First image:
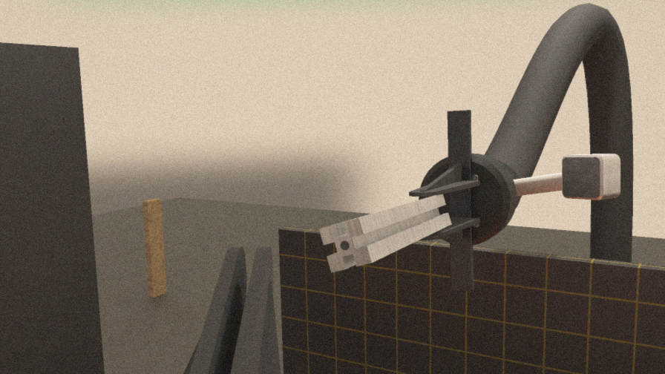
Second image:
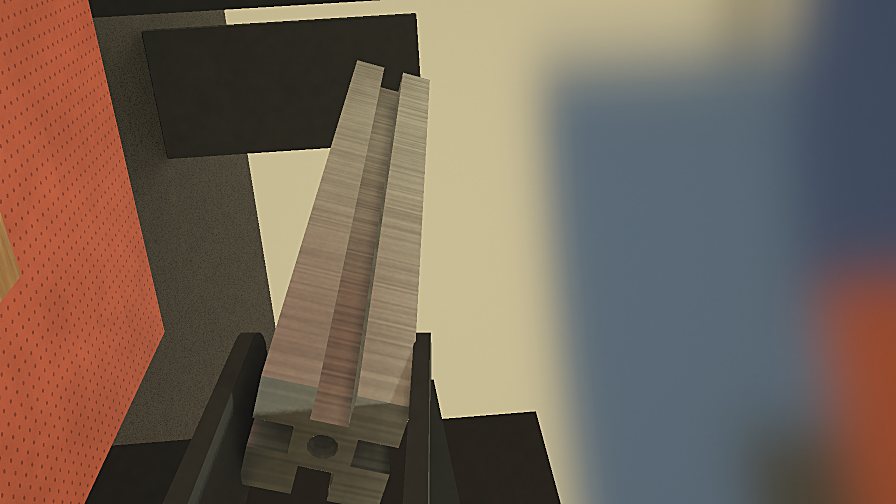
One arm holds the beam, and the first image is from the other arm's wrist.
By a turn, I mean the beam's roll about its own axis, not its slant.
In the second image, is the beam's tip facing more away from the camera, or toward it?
Away
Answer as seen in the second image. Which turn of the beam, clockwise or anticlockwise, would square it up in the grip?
Anticlockwise
